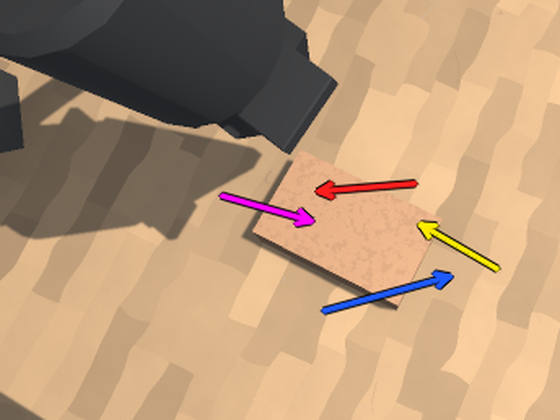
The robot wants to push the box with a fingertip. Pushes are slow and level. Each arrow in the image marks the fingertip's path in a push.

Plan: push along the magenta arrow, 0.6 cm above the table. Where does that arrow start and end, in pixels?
From (222, 195) to (311, 220)

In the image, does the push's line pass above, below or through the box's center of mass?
Through it

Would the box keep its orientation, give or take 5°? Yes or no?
Yes
